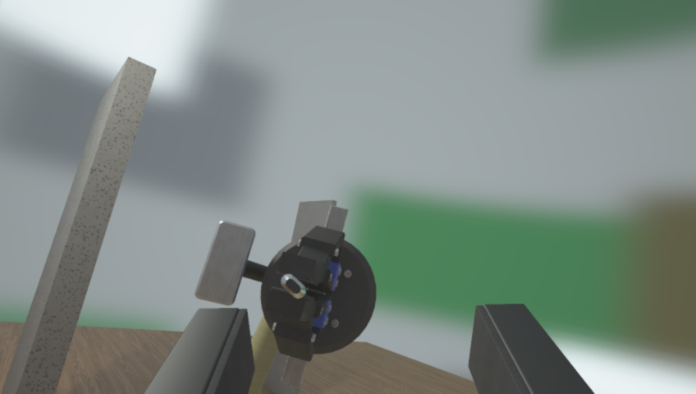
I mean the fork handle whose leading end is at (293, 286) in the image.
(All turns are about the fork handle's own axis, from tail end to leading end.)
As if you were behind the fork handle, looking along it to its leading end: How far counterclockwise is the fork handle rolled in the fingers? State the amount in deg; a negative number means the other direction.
27
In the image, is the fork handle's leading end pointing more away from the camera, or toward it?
Toward
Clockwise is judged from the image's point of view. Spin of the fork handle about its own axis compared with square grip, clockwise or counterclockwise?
Clockwise
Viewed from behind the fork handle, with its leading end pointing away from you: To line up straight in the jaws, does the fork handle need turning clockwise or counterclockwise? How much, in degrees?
Clockwise, 27°
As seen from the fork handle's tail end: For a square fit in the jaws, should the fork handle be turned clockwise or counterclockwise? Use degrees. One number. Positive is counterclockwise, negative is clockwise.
-27
